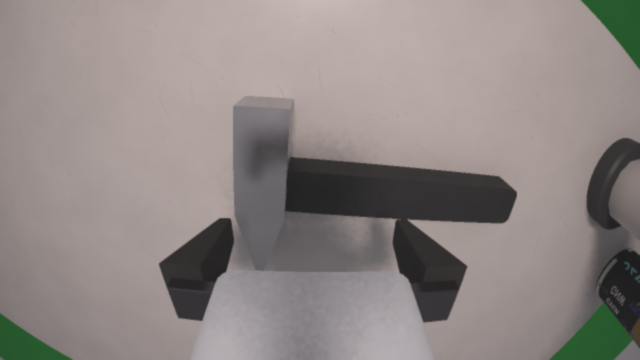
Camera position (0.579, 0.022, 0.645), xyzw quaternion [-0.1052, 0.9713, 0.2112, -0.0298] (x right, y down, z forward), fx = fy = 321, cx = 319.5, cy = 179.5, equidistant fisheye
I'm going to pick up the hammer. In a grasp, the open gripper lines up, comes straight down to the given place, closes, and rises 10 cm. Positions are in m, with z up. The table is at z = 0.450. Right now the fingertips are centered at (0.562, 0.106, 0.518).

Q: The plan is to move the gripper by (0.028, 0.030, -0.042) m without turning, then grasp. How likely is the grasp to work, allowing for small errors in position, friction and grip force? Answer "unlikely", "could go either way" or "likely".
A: could go either way

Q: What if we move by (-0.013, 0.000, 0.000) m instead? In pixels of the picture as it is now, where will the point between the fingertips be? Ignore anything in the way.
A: (339, 236)

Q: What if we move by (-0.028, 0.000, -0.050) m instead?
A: (358, 194)

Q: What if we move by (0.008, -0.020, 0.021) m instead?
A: (302, 215)

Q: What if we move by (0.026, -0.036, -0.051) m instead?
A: (281, 121)

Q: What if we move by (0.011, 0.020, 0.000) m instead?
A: (284, 259)

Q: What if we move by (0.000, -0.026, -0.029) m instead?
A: (323, 159)

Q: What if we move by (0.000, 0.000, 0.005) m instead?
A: (313, 238)

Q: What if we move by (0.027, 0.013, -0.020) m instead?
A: (260, 221)
